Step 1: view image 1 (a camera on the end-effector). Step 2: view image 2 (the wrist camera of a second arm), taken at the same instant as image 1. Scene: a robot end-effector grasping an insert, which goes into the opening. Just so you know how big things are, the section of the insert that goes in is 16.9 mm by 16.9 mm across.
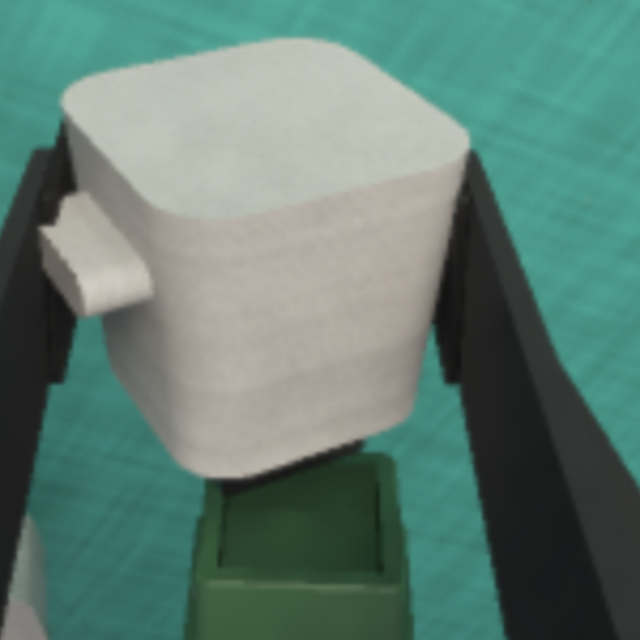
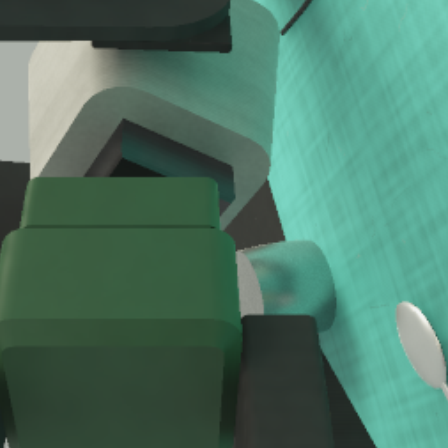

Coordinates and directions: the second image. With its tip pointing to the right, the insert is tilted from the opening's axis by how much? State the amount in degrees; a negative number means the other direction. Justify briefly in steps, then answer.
Tip at (147, 219)
30 mm back along its center line: (151, 85)
If it were straight, that would be at (151, 85)
The difference has a component of 0.0 px to the left
At about 6.37 px/mm, that's 0.0 / 6.37 = 0.0 mm
Its tail end leans asin(0.0 / 30) = 0° that way
Answer: 0
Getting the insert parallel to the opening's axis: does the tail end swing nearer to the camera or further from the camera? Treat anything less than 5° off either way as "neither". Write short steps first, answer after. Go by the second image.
Tip at (147, 219)
30 mm back along its center line: (151, 85)
If it were straight, that would be at (151, 85)
The difference has a component of 0.0 px nearer to the camera
At about 5.16 px/mm, that's 0.0 / 5.16 = 0.0 mm
Its tail end leans asin(0.0 / 30) = 0° that way
Answer: neither
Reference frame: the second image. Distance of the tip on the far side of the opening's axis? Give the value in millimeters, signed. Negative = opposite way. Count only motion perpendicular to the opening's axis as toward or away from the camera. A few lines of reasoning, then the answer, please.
The second image: tip at (147, 219), opening at (125, 241)
The first image: tip at (258, 432), opening at (301, 512)
Let g be the gap along the axis, d the offset away from the second image's camera, and s the offset to the right in the second image
s ≈ 2.8 mm
In the second image it looks 3.0 mm out along the axis: 0.72 g - 0.69 d + 0.01 s = 3.0
In the first image it looks -4.9 mm across the axis (right is positive): -1.0 d - 0.05 s = -4.9
Solving: g = 8.7 mm, d = 4.8 mm
Answer: 4.8
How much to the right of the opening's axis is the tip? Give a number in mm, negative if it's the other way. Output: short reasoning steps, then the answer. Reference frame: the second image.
Tip at (147, 219), opening at (125, 241)
Gap along the axis ≈ 8.6 mm
Pushed straight in, it lands at (146, 268)
Its miss has a component of 22.3 px to the right
Scale that way ≈ 8.09 px/mm
Offset = 22.3 / 8.09 = 2.8 mm
Answer: 2.8
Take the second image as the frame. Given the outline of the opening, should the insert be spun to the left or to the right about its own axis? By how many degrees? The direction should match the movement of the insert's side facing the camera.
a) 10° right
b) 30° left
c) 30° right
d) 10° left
b
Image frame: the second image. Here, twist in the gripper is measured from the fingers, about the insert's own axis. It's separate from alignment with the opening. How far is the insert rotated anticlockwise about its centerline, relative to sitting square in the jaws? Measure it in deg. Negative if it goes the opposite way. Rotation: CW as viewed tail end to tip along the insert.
27
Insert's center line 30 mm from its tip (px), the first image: (259, 189)
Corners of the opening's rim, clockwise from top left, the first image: (227, 458), (377, 463), (383, 573), (216, 567)
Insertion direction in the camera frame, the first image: [0.00, 0.93, 0.36]
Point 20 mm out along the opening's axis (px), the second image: (130, 136)
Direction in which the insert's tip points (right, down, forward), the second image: [0.00, 0.66, -0.75]
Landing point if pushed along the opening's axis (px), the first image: (257, 495)
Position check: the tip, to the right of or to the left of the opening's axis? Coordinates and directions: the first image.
Left
